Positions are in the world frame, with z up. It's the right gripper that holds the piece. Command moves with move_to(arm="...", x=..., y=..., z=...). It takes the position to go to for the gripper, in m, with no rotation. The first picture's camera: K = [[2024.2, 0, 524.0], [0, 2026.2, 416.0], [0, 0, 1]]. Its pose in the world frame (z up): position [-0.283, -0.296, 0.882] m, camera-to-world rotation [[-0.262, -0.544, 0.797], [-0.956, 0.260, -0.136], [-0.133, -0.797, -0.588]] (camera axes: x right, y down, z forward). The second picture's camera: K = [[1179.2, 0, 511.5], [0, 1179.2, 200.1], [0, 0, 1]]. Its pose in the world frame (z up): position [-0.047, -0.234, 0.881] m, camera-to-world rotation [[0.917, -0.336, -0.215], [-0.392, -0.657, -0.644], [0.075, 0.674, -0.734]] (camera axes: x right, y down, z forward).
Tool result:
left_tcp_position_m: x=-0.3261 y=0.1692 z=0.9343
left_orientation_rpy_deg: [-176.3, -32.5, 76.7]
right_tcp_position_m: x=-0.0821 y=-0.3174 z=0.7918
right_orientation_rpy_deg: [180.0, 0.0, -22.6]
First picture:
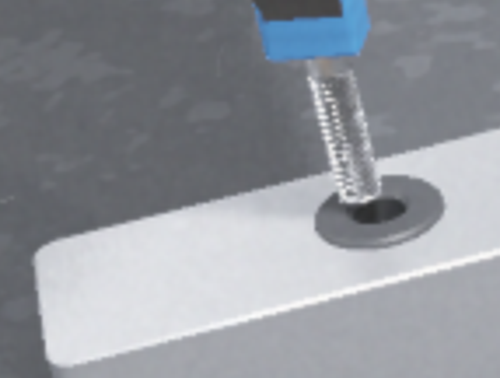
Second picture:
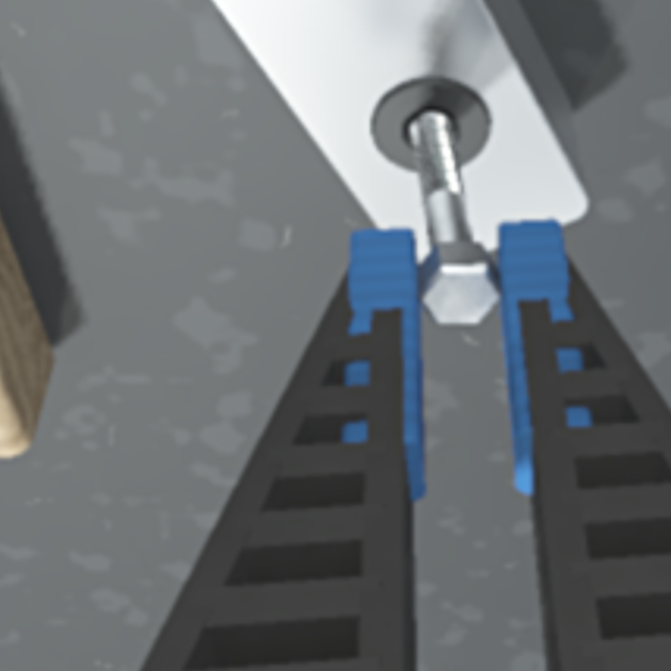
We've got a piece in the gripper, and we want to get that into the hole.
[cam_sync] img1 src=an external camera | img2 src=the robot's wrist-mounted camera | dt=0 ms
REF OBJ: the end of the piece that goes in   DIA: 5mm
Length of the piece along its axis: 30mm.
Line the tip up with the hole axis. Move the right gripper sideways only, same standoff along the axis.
move_to(arm="right", x=-0.0828, y=-0.3189, z=0.7918)
